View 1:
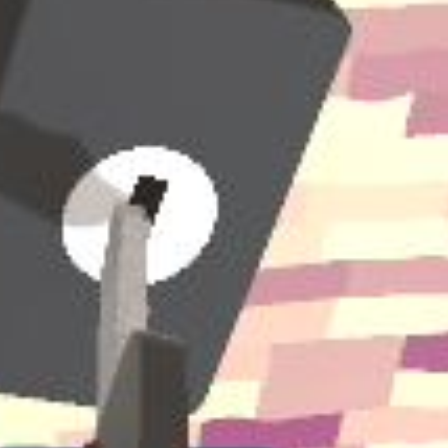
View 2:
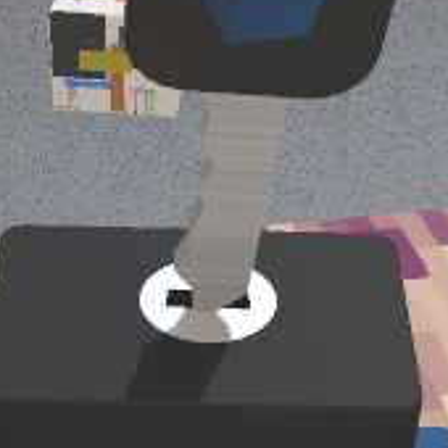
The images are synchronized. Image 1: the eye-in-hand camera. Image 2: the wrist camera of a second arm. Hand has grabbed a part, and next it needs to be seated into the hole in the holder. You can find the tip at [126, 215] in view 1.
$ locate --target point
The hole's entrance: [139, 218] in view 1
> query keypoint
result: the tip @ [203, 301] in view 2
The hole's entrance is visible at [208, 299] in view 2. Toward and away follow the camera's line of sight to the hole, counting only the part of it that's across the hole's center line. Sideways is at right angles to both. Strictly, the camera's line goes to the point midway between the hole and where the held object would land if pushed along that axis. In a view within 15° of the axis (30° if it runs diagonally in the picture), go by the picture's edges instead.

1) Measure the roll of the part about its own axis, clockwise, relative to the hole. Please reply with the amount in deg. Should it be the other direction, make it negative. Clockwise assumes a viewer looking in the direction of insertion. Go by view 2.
-3

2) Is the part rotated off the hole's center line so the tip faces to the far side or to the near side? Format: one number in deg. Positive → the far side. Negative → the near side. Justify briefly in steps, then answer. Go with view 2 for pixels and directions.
If it were straight, the part would be seen about 52° from end-on
It's seen about 40° from end-on
Its back end leans 52 - 40 = 12° to the near side, so its tip points to the far side
Final answer: 12

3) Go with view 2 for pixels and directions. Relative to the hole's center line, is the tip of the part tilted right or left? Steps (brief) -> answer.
Tip at [203, 301]
30 mm back along its center line: [245, 69]
If it were straight, that would be at [212, 22]
The difference has a component of 33.9 px right
At about 11.95 px/mm, that's 33.9 / 11.95 = 2.8 mm
Its back end leans asin(2.8 / 30) = 5° that way, so its tip points left
Final answer: left

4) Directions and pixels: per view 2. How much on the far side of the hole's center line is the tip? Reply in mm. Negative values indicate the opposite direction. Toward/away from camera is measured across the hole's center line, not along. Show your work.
View 2: tip at [203, 301], hole at [208, 299]
View 1: tip at [126, 215], hole at [139, 218]
Let g be the gap along the axis, d the offset away from view 2's camera, and s the offset to the right in view 2
s ≈ -0.4 mm
In view 2 it looks -0.2 mm out along the axis: 0.79 g + 0.61 d = -0.2
In view 1 it looks -0.9 mm across the axis (right is positive): 0.75 d - 0.66 s = -0.9
Solving: g = 0.9 mm, d = -1.6 mm
Final answer: -1.6
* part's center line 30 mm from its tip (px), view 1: [124, 424]
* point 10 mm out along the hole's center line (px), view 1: [167, 277]
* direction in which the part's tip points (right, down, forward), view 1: [0.02, -0.59, 0.81]
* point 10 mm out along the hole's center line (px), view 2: [211, 216]
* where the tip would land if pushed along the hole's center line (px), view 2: [203, 308]
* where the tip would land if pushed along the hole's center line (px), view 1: [124, 210]

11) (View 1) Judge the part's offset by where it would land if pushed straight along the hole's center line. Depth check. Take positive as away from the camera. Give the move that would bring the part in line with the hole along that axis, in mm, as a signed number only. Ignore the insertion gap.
+1.4

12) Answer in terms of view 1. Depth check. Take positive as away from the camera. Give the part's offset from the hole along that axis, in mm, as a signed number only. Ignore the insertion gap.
-1.4
